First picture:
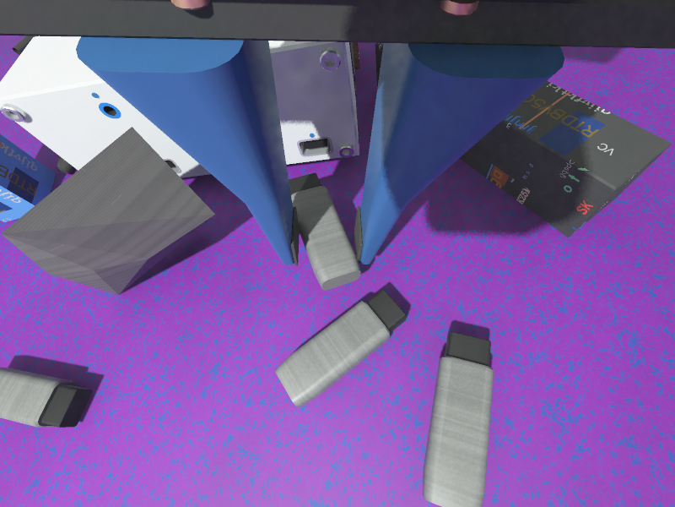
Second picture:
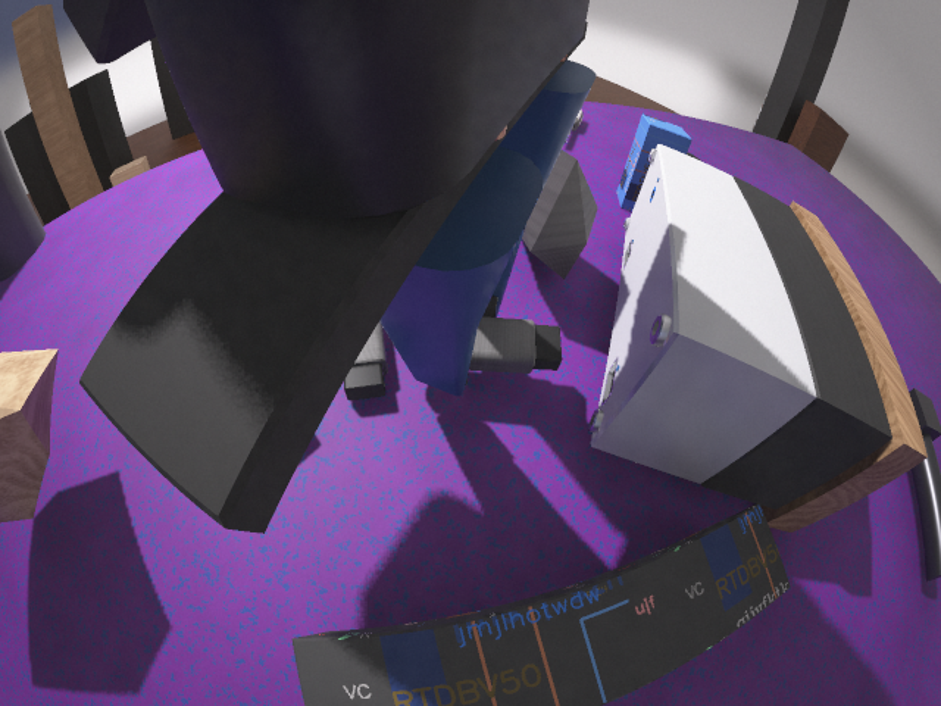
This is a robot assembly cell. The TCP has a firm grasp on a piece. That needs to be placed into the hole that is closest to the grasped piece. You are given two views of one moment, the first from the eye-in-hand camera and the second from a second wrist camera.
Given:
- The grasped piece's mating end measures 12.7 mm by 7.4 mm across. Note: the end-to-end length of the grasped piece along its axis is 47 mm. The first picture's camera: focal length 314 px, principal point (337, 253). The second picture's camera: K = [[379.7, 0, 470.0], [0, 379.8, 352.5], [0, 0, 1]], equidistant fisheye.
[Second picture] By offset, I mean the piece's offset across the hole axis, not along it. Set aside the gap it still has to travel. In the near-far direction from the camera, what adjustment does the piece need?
Move it nearer the camera.

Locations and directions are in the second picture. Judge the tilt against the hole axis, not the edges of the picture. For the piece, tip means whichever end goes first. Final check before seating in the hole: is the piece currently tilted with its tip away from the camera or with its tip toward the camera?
It is tilted with its tip 10.2° away from the camera.

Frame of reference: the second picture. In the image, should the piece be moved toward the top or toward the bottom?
Bottom

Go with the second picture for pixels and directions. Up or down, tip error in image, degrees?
Up 16.2°

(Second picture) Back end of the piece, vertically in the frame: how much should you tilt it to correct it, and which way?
16.2°, up
